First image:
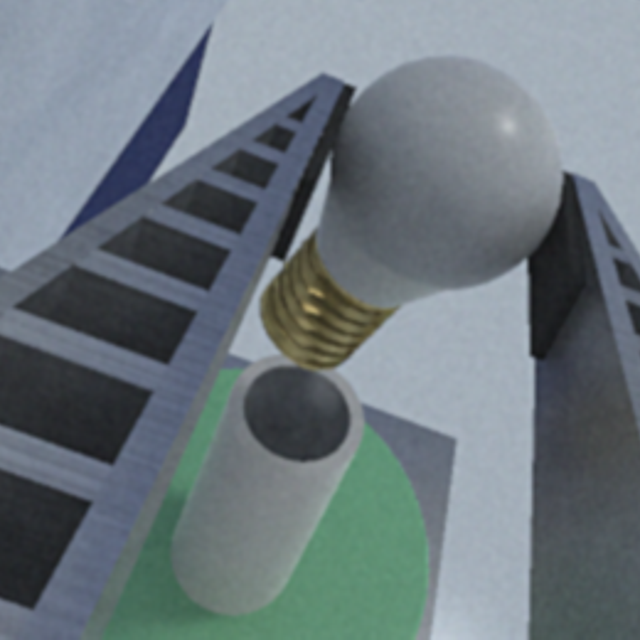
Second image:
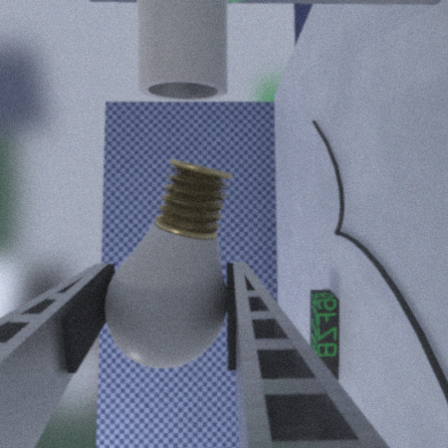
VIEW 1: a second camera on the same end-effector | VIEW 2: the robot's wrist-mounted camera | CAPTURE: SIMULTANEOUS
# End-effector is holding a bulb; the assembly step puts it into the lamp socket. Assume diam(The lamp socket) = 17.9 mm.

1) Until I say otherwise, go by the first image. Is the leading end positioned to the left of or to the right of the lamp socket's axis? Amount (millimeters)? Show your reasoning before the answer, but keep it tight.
Leading end at (306, 323), lamp socket at (297, 411)
Gap along the axis ≈ 19.1 mm
Pushed straight in, it lands at (271, 402)
Its miss has a component of 27.8 px to the left
Scale that way ≈ 6.22 px/mm
Offset = 27.8 / 6.22 = 4.5 mm
So: 4.5 mm left

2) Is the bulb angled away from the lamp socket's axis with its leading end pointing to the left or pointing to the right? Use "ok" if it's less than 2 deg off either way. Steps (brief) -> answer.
Leading end at (306, 323)
50 mm back along its center line: (508, 103)
If it were straight, that would be at (422, 57)
The difference has a component of 97.8 px to the right
At about 7.89 px/mm, that's 97.8 / 7.89 = 12.4 mm
Its back end leans asin(12.4 / 50) = 14° that way, so its leading end points to the left
So: left
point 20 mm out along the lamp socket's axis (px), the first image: (336, 328)
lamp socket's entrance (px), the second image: (183, 91)
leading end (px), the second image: (202, 166)
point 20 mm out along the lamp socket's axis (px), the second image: (184, 169)
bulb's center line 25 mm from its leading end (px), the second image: (178, 259)
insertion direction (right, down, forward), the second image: [0.00, -1.00, -0.05]
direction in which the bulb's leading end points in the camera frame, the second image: [0.25, -0.97, -0.04]
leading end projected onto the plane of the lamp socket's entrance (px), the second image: (201, 91)
